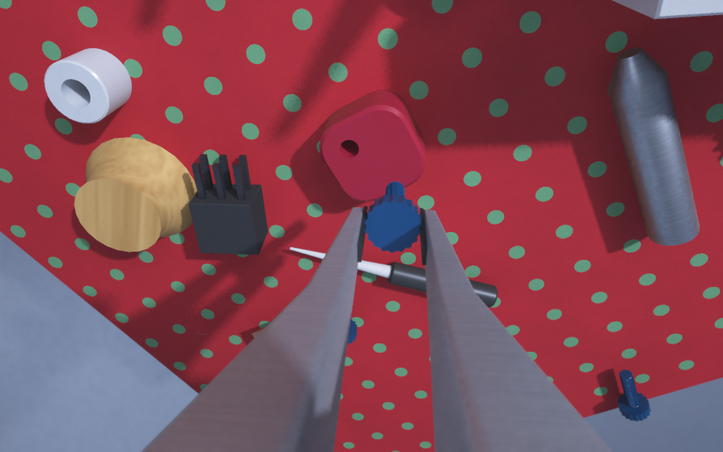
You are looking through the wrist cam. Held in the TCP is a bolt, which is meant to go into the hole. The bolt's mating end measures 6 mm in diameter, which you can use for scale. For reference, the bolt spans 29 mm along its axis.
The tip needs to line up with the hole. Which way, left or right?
Left

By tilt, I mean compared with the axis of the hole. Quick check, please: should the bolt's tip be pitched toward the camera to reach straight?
Yes

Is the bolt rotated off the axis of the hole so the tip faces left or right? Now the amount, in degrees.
Right, 2 degrees

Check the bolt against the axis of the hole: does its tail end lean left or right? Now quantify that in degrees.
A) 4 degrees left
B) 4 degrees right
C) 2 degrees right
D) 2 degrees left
D

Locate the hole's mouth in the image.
(349, 148)

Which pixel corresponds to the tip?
(395, 190)

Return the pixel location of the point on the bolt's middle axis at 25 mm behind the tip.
(393, 221)

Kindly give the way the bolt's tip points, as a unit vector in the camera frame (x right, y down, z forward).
[0.09, -0.39, 0.91]

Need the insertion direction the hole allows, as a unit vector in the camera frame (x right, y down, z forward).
[0.08, -0.55, 0.83]

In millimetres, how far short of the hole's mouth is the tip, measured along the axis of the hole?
26.8 mm

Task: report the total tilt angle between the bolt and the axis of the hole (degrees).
10 degrees
